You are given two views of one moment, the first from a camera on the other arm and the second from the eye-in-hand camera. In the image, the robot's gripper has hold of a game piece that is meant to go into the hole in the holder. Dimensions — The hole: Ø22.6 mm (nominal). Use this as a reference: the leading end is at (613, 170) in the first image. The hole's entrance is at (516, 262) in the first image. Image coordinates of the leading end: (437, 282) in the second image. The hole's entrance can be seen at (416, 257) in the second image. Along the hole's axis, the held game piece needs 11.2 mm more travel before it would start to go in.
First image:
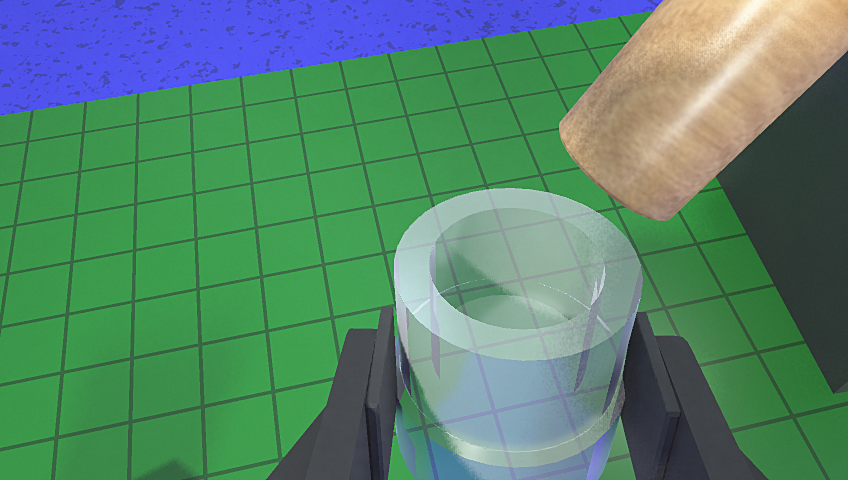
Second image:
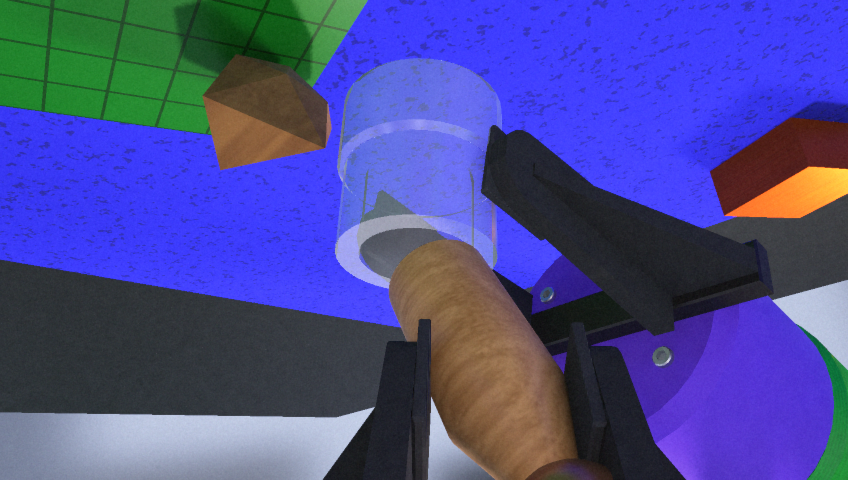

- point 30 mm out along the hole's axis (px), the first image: (535, 47)
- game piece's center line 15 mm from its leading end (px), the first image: (704, 74)
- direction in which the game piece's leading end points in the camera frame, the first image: [-0.54, 0.67, 0.51]
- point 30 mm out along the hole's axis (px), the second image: (409, 408)
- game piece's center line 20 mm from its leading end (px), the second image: (478, 355)
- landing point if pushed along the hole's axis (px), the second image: (439, 227)
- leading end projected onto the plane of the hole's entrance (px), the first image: (600, 238)

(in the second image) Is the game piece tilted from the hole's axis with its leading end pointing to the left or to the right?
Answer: left

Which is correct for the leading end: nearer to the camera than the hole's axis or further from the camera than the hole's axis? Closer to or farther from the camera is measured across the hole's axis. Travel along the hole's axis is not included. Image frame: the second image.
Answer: nearer

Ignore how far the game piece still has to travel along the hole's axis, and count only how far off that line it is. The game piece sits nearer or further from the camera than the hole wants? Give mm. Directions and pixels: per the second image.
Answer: Nearer, 12 mm.

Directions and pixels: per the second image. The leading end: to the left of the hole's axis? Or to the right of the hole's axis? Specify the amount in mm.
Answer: 4 mm right

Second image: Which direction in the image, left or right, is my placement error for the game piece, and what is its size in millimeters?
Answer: Right, 4 mm

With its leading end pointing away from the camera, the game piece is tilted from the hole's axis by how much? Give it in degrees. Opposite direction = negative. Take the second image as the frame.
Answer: +30

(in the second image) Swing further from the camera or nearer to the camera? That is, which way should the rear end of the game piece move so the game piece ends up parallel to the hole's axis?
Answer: further

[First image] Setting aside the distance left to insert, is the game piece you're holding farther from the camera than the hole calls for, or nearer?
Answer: Farther

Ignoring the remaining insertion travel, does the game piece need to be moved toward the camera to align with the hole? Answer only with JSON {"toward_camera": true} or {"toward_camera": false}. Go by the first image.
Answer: {"toward_camera": true}
